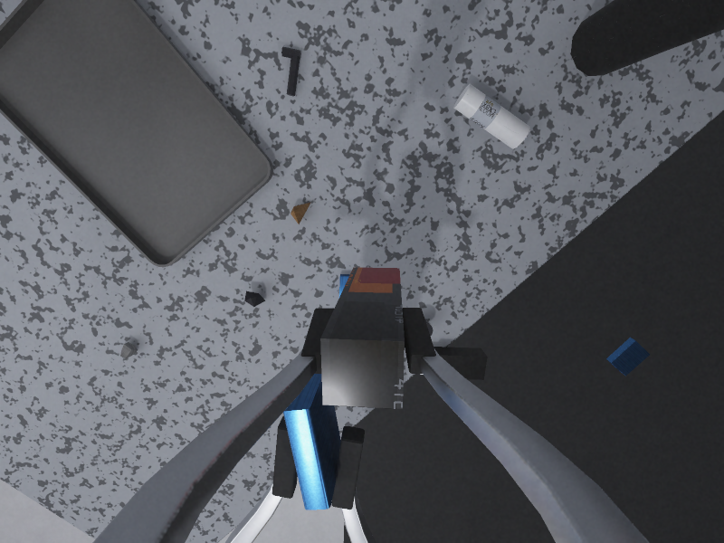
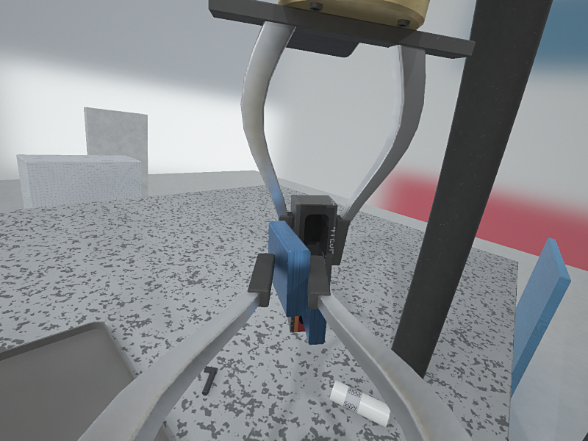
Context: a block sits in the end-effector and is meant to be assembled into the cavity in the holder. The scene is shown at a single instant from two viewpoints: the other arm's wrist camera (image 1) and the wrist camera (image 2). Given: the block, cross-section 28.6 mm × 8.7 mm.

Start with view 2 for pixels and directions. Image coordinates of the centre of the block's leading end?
(276,248)

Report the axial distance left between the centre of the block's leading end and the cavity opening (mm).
6.7 mm

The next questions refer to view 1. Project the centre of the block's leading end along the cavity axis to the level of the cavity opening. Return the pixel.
(306,366)

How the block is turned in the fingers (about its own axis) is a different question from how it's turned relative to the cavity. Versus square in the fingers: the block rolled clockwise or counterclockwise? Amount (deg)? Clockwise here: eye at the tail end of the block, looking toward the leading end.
Counterclockwise, 0.3°

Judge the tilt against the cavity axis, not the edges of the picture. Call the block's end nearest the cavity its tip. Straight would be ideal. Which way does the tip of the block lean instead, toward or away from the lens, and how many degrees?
Away from the lens, 2.4°

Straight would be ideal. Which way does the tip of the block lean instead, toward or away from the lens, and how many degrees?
Away from the lens, 2.4°

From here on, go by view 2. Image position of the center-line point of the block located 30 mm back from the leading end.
(293,277)

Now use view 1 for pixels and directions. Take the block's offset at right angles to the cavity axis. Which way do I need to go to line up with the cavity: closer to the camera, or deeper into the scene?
Closer to the camera.

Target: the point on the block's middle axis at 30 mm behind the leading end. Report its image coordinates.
(322,460)

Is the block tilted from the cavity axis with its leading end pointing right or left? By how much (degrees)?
Left, 8.4°

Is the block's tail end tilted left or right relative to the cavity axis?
Right

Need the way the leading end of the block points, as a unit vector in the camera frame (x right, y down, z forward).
[-0.15, -0.96, -0.22]

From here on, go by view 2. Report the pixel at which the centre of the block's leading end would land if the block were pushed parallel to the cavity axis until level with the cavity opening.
(275,242)

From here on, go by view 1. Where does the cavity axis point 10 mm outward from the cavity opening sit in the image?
(369,395)

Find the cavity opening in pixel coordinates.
(369,368)

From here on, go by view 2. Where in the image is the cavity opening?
(315,243)

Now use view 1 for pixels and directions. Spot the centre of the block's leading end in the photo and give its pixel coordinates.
(306,384)

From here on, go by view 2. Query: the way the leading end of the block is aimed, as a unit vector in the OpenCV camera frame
[-0.28, -0.30, 0.91]

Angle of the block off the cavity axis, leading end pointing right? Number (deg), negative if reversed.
-8.5
